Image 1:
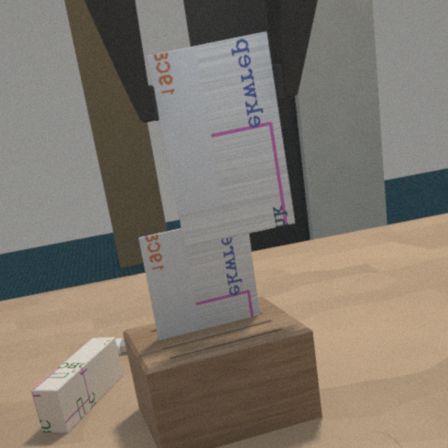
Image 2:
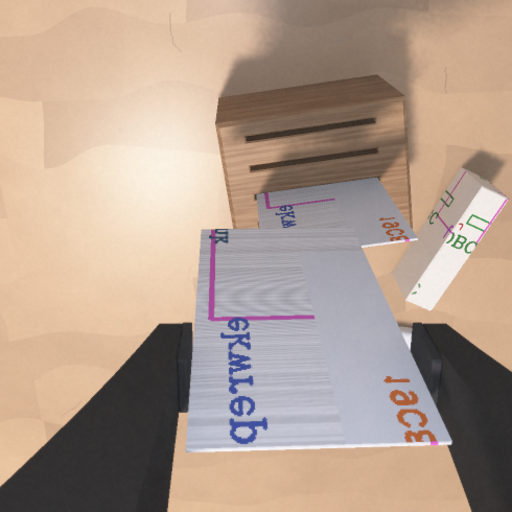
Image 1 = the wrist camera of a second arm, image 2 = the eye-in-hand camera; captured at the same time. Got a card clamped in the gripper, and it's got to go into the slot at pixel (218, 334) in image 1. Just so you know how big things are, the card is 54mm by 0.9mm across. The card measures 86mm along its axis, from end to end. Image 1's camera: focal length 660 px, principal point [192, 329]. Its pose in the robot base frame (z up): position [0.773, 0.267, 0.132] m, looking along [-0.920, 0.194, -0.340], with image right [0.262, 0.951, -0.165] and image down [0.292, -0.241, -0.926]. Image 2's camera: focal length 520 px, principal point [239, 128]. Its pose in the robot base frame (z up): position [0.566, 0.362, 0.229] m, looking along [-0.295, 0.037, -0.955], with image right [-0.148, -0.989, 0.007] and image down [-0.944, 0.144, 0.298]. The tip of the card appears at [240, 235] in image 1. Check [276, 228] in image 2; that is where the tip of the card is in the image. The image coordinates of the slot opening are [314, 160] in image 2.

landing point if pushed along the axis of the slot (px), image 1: [252, 320]
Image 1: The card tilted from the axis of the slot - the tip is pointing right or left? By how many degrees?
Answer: 2° right
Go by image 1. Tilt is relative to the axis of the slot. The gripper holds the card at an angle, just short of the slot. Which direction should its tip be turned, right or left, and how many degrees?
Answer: Left, 2 degrees
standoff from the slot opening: 43.8 mm
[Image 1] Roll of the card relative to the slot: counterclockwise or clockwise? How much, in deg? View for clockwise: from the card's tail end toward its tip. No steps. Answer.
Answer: 9° clockwise
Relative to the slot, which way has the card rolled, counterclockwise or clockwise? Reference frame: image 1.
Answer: clockwise
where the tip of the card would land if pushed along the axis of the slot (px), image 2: [269, 180]
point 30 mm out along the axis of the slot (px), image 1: [208, 275]
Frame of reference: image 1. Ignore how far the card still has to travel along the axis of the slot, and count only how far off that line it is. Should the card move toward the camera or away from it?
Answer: toward
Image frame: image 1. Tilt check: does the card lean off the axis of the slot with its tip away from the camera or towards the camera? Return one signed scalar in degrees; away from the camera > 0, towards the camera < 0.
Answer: -2
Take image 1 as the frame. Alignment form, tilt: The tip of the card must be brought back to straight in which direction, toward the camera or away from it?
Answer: The tip must be brought back 2° away from the camera.
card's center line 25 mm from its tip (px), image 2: [285, 269]
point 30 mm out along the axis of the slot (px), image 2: [325, 188]
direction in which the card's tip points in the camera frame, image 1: [0.19, 0.93, 0.31]
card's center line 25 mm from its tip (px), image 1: [231, 182]
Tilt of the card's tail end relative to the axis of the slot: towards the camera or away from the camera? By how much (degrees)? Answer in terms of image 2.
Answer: 2° away
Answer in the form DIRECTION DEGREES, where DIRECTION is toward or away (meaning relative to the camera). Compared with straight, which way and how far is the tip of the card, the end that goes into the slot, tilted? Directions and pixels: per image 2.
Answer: toward 2
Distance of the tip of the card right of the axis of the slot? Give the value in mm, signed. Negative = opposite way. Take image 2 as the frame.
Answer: -21.1
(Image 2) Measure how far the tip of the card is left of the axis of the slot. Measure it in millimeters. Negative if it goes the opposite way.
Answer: 21.1
